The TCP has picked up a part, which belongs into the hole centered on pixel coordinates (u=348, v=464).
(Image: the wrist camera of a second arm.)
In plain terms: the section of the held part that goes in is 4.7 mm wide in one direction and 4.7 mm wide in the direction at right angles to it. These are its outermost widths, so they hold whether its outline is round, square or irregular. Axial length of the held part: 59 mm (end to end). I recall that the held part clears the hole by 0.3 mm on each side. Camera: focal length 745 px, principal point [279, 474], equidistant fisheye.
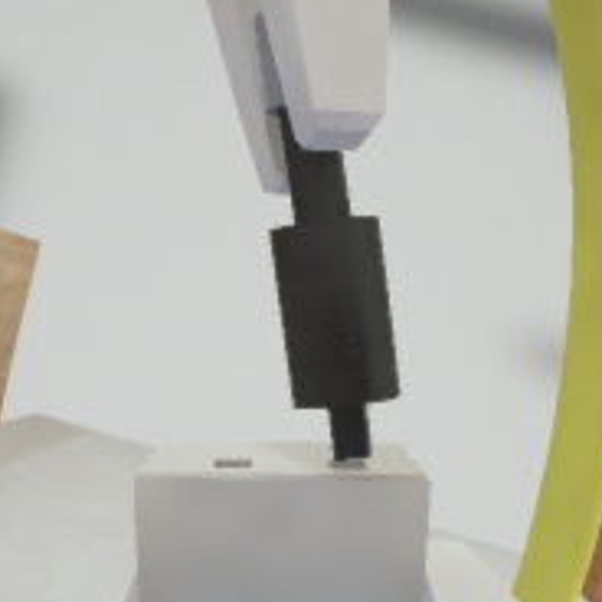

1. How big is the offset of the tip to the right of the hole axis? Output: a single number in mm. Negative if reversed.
0.7
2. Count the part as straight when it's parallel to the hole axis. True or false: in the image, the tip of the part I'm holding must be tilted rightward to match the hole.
False
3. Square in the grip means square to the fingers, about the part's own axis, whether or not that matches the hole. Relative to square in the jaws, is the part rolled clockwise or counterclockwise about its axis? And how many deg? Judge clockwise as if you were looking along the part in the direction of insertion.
Can't tell exactly from this view: somewhere between 39 deg clockwise and 3 deg counterclockwise. I'd look again from closer, or from another side.
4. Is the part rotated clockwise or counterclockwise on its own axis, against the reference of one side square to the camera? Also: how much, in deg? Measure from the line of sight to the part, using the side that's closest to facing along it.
Hard to tell from this view: somewhere between 22 deg clockwise and 21 deg counterclockwise. I'd look again from closer, or from another side.
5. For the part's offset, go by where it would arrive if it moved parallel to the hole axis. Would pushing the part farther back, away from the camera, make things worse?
No
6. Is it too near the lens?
Yes
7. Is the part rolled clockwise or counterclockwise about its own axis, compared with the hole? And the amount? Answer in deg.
Can't tell exactly from this view: somewhere between 20 deg clockwise and 23 deg counterclockwise. A closer look or another angle would help.
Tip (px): [353, 455]
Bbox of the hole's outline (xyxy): [328, 460, 368, 469]
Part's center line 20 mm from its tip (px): [334, 301]
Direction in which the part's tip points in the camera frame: [0.14, 0.96, 0.23]
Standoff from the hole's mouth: 2.8 mm
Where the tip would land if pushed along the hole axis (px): [352, 476]
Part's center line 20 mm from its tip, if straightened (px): [357, 300]
